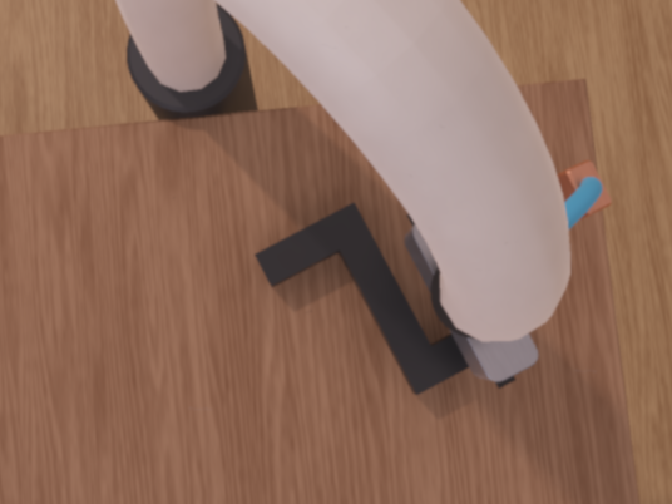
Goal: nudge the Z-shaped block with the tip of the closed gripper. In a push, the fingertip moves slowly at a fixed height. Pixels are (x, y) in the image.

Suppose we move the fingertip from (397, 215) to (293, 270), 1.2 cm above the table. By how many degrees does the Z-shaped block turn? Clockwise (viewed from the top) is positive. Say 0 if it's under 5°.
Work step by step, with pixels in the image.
In the image, it goes mostly left.
The center of mass is at (383, 298).
The push's line passes above the center of mass.
Pushing left, above the center of mass, turns it counterclockwise.
Answer: -35
